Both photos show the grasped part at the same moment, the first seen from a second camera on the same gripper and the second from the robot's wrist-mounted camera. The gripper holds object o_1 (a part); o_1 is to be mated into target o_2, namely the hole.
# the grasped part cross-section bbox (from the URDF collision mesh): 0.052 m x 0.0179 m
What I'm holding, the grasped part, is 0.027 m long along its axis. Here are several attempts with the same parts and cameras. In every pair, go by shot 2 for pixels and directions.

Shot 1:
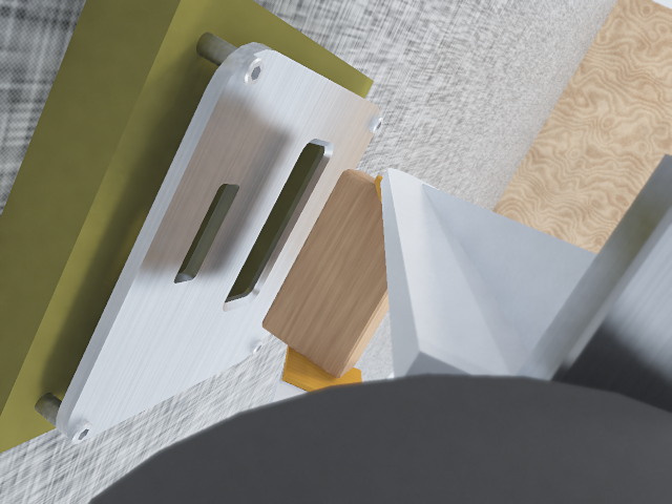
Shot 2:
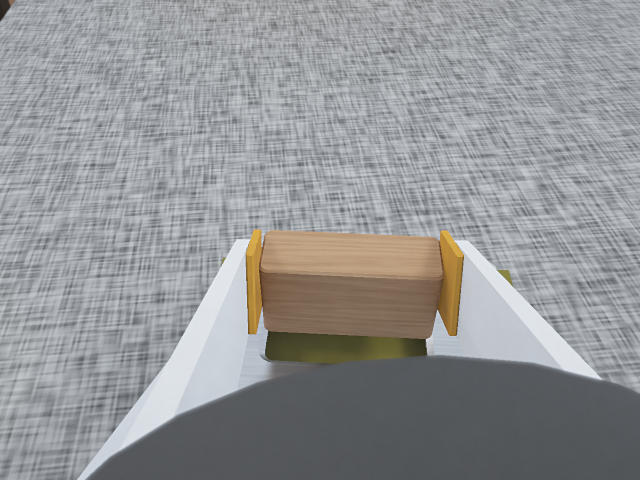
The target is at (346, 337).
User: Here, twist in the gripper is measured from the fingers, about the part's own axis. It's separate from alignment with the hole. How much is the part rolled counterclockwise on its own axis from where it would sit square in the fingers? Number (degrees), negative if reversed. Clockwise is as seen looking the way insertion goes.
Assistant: -3

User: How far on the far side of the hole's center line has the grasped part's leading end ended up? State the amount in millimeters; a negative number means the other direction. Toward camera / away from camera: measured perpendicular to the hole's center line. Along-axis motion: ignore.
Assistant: 0
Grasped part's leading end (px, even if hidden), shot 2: (347, 314)
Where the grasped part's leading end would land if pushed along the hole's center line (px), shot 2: (346, 337)

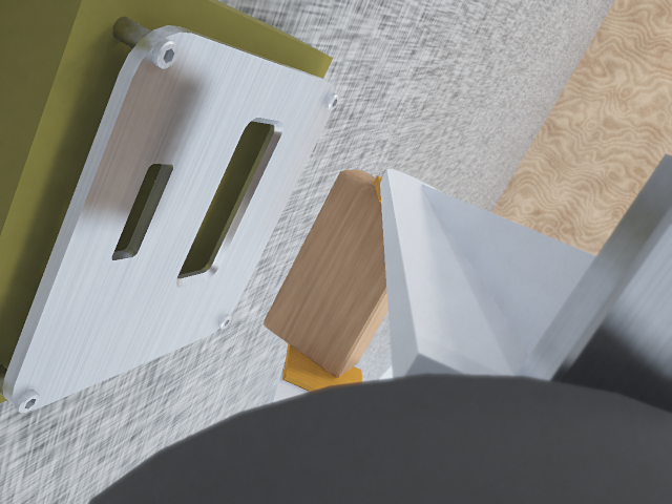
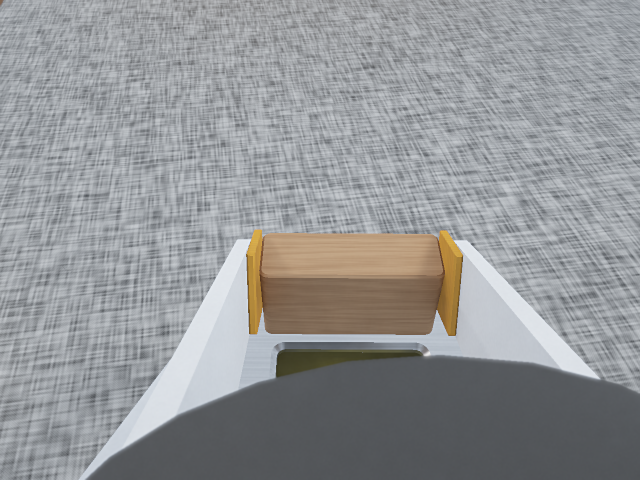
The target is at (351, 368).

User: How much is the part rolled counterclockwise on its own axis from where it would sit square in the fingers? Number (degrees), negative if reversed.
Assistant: 0

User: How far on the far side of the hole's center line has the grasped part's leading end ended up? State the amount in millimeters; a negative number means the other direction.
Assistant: 1
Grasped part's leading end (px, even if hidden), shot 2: (347, 312)
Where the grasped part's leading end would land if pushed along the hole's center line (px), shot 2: (344, 365)

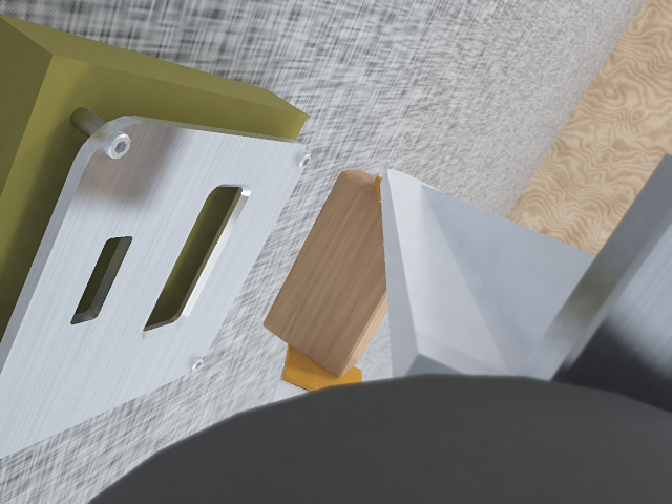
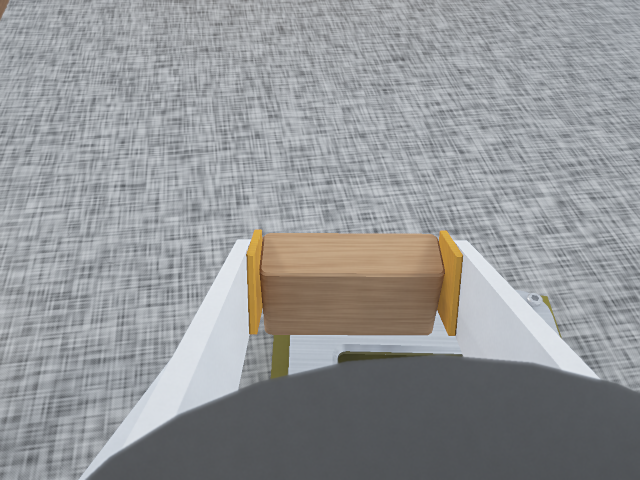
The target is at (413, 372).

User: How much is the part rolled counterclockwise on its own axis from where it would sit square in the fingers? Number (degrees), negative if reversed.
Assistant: 0
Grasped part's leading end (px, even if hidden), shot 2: (347, 314)
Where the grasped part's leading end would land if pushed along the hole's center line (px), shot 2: (341, 366)

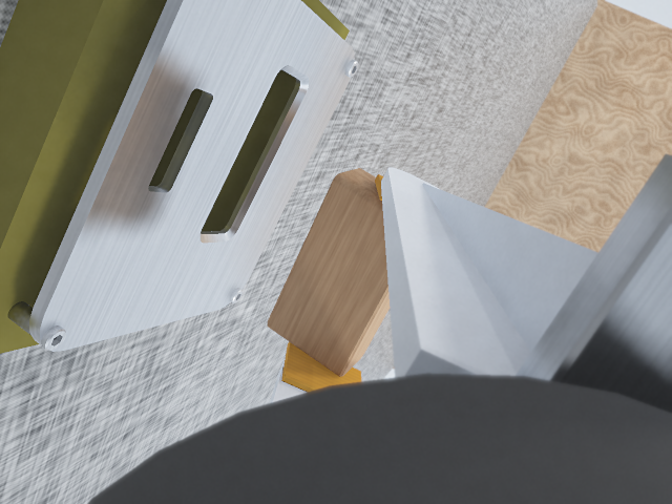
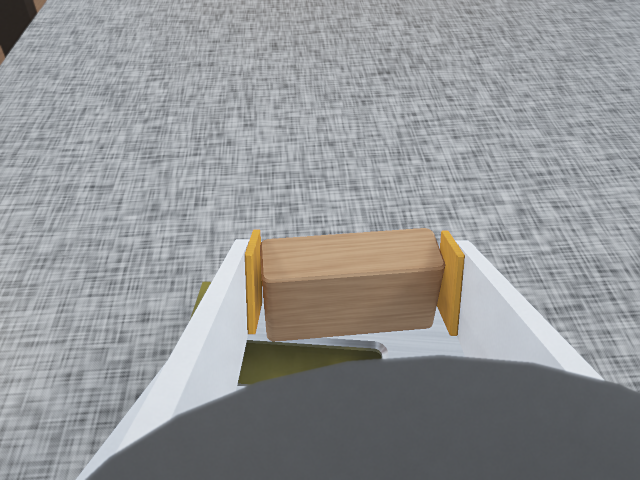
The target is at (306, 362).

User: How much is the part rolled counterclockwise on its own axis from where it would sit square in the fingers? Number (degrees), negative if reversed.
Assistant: 7

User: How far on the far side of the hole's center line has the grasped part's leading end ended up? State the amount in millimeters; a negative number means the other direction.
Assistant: -2
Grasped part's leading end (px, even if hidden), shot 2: (347, 314)
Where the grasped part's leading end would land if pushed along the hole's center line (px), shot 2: (346, 367)
